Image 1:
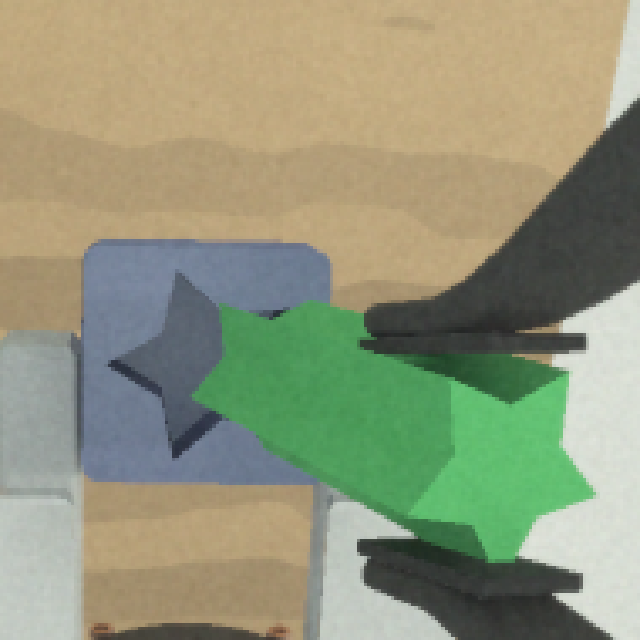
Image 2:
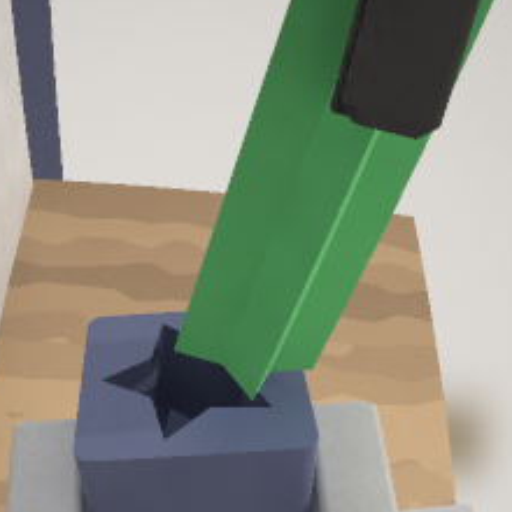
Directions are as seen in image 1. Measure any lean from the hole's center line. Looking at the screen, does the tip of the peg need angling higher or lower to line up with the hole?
Lower
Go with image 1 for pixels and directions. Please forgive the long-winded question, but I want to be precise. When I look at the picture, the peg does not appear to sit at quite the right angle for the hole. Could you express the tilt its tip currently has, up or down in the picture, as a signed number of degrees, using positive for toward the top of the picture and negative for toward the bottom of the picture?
+4°
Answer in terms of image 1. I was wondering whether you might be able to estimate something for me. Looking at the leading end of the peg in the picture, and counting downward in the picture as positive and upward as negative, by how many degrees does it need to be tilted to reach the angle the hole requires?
+4°
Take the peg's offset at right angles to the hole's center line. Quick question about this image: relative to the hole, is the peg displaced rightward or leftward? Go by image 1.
It's displaced rightward.
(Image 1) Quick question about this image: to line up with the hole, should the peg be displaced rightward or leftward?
It should be displaced leftward.
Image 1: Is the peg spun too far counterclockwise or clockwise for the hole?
Counterclockwise
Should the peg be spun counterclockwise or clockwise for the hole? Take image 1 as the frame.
Clockwise
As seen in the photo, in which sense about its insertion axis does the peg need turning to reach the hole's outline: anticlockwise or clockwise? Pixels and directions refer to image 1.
clockwise
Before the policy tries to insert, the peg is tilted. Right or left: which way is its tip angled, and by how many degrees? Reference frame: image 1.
Left, 17 degrees
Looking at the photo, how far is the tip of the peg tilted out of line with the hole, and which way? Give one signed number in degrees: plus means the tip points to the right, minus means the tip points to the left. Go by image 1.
-17°
